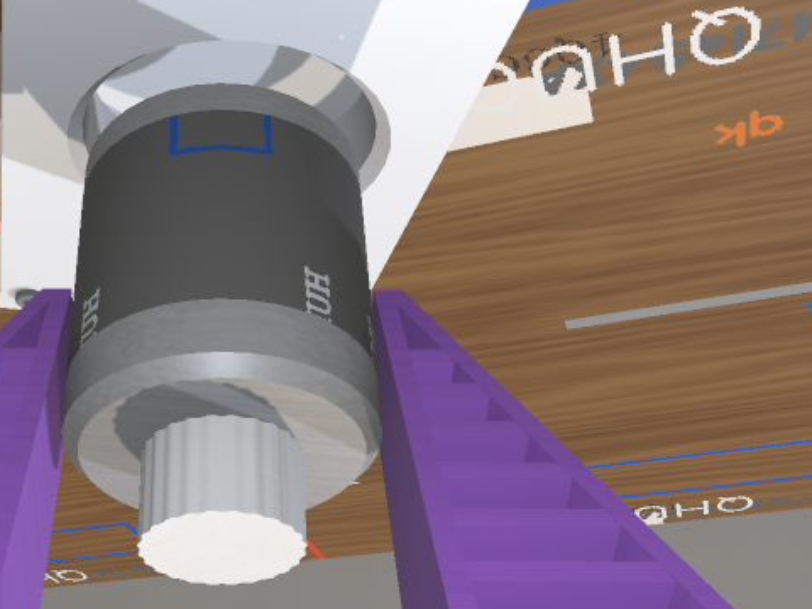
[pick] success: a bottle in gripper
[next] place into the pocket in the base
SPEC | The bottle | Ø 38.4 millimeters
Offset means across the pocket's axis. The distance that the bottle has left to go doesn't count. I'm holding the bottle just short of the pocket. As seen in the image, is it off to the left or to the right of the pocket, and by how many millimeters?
To the left, 1.0 mm
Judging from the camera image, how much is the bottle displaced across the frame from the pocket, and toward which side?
1.0 mm toward the left
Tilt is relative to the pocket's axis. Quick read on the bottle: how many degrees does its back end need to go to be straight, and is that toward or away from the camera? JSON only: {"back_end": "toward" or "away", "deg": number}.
{"back_end": "away", "deg": 7.8}
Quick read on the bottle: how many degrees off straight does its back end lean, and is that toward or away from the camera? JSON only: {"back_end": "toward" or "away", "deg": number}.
{"back_end": "toward", "deg": 7.8}
